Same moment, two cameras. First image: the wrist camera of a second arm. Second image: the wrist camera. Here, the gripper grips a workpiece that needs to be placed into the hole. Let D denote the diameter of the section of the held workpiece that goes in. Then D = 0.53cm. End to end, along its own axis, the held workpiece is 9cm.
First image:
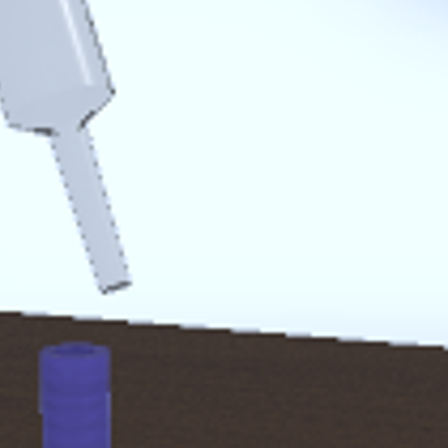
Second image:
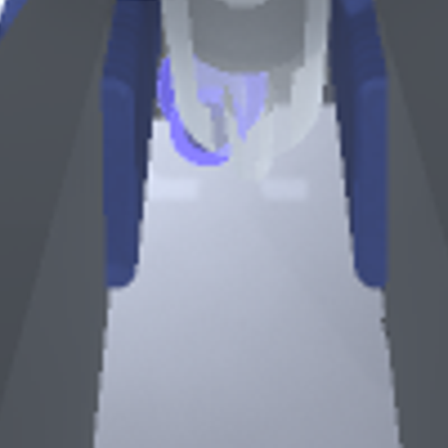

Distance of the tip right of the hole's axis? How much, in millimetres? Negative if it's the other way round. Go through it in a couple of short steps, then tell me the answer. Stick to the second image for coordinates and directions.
Tip at (251, 162), hole at (207, 126)
Gap along the axis ≈ 8.1 mm
Pushed straight in, it lands at (251, 148)
Its miss has a component of 43.3 px right
Scale that way ≈ 8.71 px/mm
Offset = 43.3 / 8.71 = 5.0 mm
Final answer: 5.0
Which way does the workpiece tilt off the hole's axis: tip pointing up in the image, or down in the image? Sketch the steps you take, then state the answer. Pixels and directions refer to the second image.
Tip at (251, 162)
30 mm back along its center line: (247, 69)
If it were straight, that would be at (252, 228)
The difference has a component of 151.4 px up in the image
At about 10.82 px/mm, that's 151.4 / 10.82 = 14.0 mm
Its rear end leans asin(14.0 / 30) = 28° that way, so its tip points down in the image
Final answer: Down
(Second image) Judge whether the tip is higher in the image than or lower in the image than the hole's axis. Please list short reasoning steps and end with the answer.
Tip at (251, 162), hole at (207, 126)
Gap along the axis ≈ 8.1 mm
Pushed straight in, it lands at (251, 148)
Its miss has a component of 21.7 px down in the image
Scale that way ≈ 8.9 px/mm
Offset = 21.7 / 8.9 = 2.4 mm
Final answer: Lower
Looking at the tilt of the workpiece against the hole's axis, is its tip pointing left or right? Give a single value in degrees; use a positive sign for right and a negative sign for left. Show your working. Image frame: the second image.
Tip at (251, 162)
30 mm back along its center line: (247, 69)
If it were straight, that would be at (252, 228)
The difference has a component of 4.7 px left
At about 10.58 px/mm, that's 4.7 / 10.58 = 0.4 mm
Its rear end leans asin(0.4 / 30) = 1° that way, so its tip points right
Final answer: 1
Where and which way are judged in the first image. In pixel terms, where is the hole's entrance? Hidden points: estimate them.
(74, 351)
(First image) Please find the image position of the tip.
(116, 287)
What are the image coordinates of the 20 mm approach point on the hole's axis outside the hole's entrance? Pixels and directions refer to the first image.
(71, 197)
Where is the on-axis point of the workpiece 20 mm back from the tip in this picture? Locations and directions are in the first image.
(71, 143)
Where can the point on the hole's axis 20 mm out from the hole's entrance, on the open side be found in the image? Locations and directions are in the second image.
(203, 162)
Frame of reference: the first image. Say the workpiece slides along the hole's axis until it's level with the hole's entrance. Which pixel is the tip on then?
(117, 349)
